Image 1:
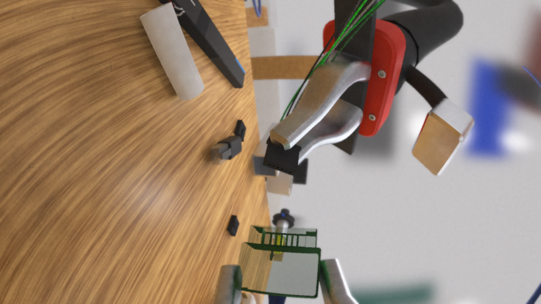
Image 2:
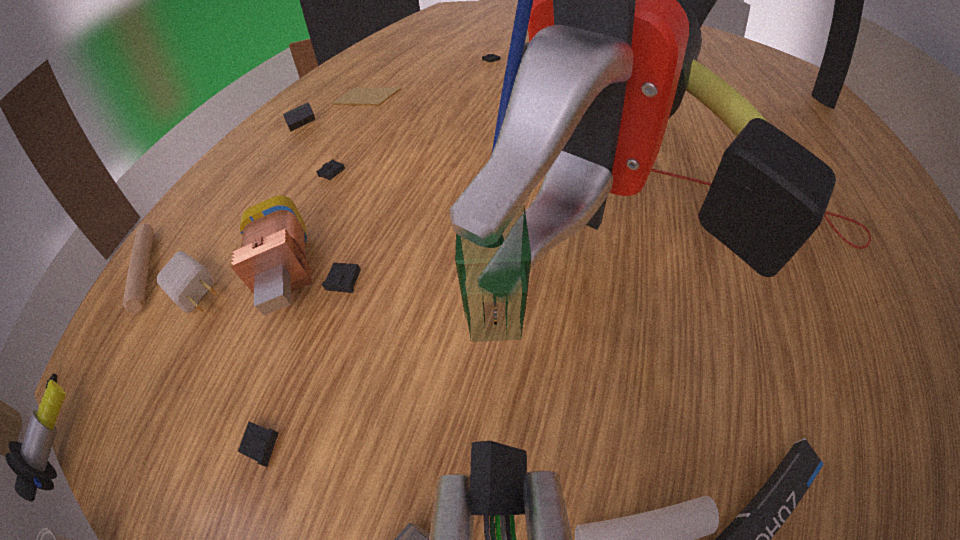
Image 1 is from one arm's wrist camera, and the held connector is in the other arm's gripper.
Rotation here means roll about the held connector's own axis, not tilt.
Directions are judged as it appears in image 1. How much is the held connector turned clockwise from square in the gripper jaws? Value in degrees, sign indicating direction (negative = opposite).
31

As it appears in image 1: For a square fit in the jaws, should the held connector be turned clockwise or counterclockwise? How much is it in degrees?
Counterclockwise, 31°

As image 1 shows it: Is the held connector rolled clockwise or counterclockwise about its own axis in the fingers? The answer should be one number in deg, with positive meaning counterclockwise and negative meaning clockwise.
-31

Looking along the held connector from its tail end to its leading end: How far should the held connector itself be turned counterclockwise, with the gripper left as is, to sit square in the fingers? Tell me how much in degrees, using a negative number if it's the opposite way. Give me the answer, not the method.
-31
